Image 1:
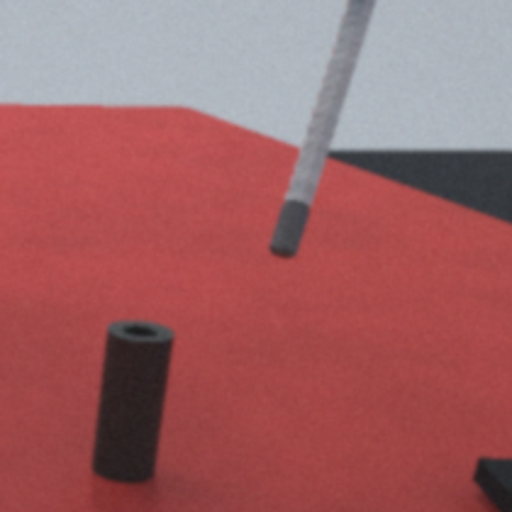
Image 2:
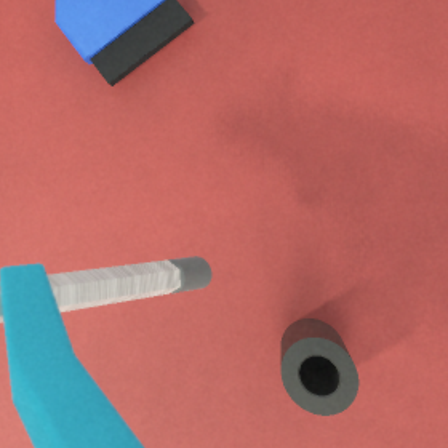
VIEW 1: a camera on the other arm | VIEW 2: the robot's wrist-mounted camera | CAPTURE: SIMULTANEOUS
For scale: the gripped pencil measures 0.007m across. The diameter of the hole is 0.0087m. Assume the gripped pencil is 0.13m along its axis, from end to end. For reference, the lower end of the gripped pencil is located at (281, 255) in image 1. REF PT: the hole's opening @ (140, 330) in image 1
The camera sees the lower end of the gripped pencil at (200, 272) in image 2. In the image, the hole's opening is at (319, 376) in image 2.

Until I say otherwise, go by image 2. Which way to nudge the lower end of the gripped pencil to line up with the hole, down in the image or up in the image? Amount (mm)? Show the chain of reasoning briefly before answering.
Leading end at (200, 272), hole at (319, 376)
Gap along the axis ≈ 19.4 mm
Pushed straight in, it lands at (207, 267)
Its miss has a component of 105.2 px up in the image
Scale that way ≈ 4.42 px/mm
Offset = 105.2 / 4.42 = 23.8 mm
Answer: down, 23.8 mm

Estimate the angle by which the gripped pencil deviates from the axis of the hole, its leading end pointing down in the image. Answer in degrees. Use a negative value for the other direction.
-2

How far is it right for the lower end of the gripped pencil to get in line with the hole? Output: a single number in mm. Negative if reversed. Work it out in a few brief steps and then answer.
Leading end at (200, 272), hole at (319, 376)
Gap along the axis ≈ 19.4 mm
Pushed straight in, it lands at (207, 267)
Its miss has a component of 103.5 px left
Scale that way ≈ 4.34 px/mm
Offset = 103.5 / 4.34 = 23.8 mm
Answer: 23.8

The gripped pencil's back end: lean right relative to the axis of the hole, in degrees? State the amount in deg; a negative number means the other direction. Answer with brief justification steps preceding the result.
Leading end at (200, 272)
30 mm back along its center line: (121, 283)
If it were straight, that would be at (187, 281)
The difference has a component of 68.6 px left
At about 5.06 px/mm, that's 68.6 / 5.06 = 13.6 mm
Its back end leans asin(13.6 / 30) = 27° that way, so its leading end points right
Answer: -27
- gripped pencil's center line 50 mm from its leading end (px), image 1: (343, 57)
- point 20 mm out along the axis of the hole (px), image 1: (150, 251)
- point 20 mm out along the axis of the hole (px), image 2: (323, 393)
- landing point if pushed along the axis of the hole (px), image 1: (267, 330)
